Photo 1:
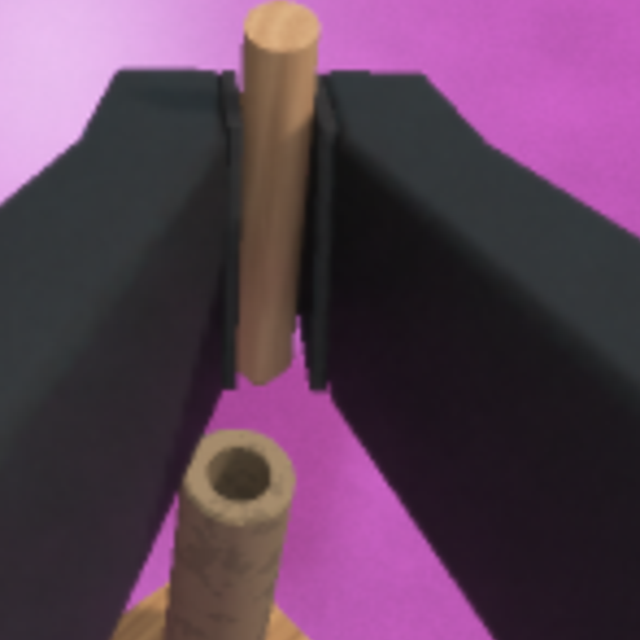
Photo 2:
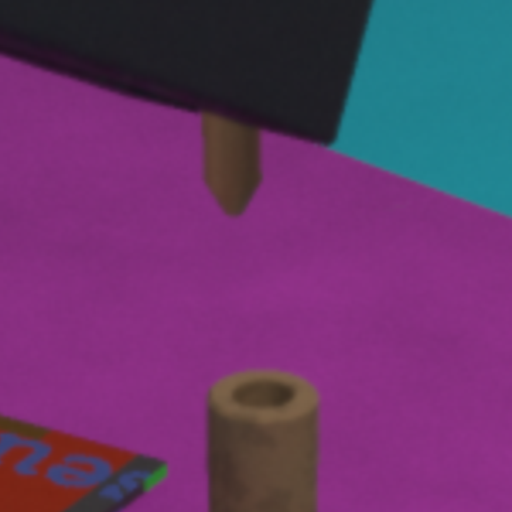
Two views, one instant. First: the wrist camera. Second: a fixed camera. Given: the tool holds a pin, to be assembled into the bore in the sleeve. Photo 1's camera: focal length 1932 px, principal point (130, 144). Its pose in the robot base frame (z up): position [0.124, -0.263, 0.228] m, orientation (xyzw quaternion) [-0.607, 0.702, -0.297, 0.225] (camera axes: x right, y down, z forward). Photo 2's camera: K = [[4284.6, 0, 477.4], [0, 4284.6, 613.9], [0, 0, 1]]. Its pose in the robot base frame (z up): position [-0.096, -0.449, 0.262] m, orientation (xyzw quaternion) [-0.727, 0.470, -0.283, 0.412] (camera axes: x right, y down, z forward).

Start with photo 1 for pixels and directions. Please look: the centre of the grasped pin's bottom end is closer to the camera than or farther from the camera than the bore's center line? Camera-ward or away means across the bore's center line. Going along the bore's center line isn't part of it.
Closer
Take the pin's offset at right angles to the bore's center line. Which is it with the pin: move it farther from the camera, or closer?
Move it farther from the camera, 4.1 mm.
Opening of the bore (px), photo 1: (238, 473)
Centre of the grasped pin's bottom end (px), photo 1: (259, 378)
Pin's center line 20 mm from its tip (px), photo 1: (270, 208)
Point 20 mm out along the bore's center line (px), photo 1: (259, 334)
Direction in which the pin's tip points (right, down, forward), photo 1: [0.01, 0.71, 0.71]
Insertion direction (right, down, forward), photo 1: [-0.05, 0.69, 0.72]
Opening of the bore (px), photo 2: (262, 393)
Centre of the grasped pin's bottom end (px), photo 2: (234, 212)
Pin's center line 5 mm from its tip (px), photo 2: (232, 160)
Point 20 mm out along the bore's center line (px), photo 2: (262, 193)
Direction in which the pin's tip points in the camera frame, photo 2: [0.01, 0.89, 0.46]
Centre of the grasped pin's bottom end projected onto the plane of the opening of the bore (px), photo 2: (235, 409)
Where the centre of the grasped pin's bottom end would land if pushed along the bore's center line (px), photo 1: (238, 512)
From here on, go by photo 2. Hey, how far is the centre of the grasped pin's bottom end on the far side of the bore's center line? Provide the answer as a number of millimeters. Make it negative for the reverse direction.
-3.3
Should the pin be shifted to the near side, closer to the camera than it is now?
No
